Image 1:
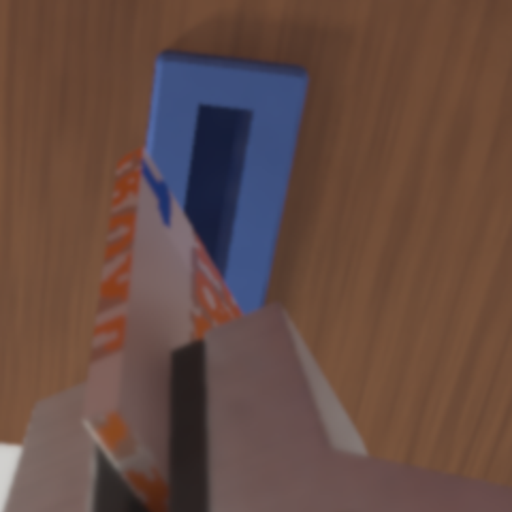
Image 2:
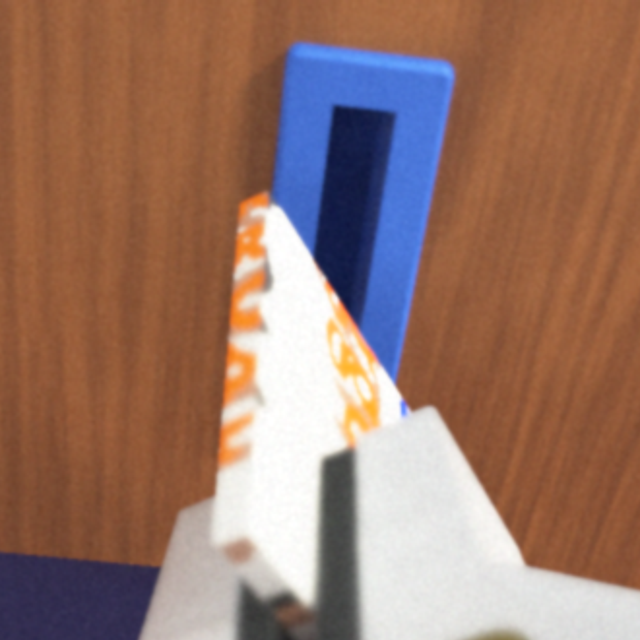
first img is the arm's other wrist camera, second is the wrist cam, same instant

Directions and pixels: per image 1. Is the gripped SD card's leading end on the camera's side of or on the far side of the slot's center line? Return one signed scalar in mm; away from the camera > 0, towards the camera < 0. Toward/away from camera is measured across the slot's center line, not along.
-1

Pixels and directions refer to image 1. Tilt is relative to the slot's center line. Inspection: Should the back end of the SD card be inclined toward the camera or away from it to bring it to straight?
The back end should be inclined 2° away from the camera.

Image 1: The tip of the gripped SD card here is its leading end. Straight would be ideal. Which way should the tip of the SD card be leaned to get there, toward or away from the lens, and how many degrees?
Toward the lens, 2°

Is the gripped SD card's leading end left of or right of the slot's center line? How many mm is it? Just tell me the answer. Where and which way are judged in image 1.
0 mm

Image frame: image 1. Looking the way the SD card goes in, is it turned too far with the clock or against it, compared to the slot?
Against it

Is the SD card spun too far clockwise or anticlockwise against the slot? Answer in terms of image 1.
anticlockwise
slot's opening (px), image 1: (204, 255)
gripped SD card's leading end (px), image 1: (207, 278)
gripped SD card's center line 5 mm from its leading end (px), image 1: (207, 312)
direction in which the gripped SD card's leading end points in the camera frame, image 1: [0.01, -0.56, 0.83]
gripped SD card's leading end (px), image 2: (338, 324)
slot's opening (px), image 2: (340, 273)
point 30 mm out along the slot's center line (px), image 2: (339, 550)
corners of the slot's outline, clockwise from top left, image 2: (333, 104), (397, 112), (346, 414), (292, 409)
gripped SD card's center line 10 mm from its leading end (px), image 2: (340, 413)
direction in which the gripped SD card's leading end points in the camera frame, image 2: [-0.01, -0.67, 0.74]
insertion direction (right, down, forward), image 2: [0.00, -0.64, 0.77]
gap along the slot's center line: 5 mm
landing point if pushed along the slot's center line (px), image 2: (338, 286)
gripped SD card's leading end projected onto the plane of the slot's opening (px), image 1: (206, 243)
